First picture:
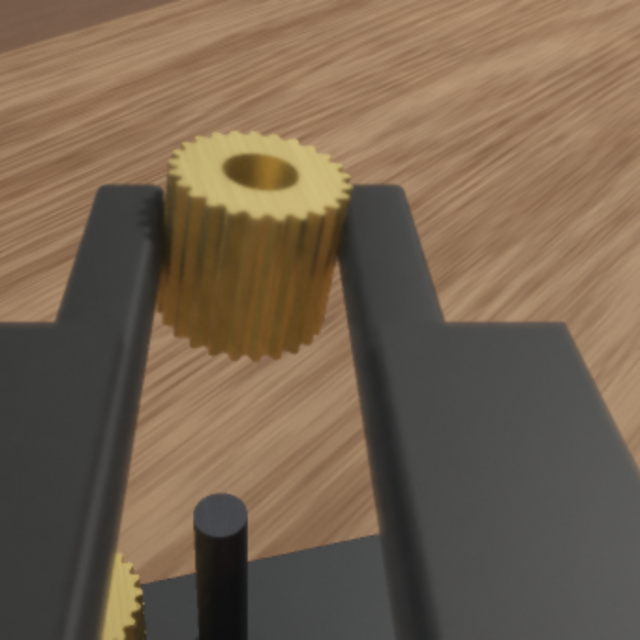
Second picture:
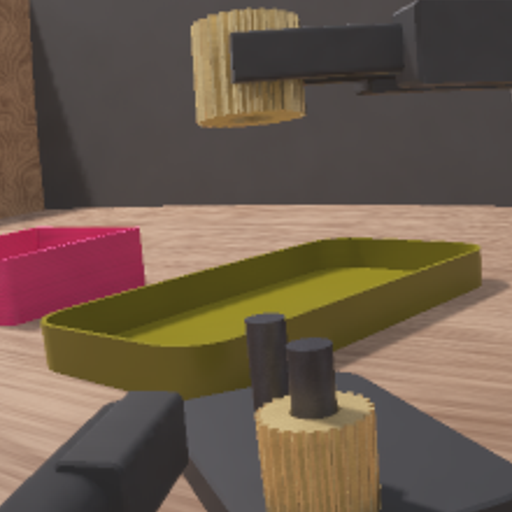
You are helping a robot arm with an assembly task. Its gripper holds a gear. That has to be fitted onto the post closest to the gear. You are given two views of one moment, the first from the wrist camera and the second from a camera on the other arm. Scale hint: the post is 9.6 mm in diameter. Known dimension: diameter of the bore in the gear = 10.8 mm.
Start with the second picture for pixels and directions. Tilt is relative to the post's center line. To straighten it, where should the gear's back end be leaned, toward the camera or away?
It should be leaned toward the camera.
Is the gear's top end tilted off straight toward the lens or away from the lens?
Away from the lens, 7 degrees.
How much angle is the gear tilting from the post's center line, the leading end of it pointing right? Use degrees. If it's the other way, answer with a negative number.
1
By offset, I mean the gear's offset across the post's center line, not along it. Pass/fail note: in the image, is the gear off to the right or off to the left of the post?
Off to the right
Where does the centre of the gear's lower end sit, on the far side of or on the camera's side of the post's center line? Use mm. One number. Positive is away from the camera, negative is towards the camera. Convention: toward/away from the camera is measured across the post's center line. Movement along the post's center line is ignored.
3.9
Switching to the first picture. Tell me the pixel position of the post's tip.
(220, 514)
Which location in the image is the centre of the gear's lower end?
(240, 306)
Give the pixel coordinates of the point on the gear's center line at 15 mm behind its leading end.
(253, 221)
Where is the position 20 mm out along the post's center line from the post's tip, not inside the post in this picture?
(218, 431)
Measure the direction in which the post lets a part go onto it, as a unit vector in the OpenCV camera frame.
[0.00, 0.87, 0.49]
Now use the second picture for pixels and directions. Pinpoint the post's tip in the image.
(264, 318)
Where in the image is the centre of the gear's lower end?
(251, 119)
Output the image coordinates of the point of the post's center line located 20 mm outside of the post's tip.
(257, 233)
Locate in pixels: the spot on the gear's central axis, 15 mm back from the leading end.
(247, 56)
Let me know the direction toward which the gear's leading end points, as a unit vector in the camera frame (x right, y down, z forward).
[0.08, 0.99, 0.13]
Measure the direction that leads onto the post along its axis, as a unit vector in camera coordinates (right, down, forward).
[0.05, 0.97, 0.26]
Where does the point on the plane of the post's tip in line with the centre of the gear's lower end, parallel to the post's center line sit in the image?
(267, 314)
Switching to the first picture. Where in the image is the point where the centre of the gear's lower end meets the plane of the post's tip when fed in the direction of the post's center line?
(242, 518)
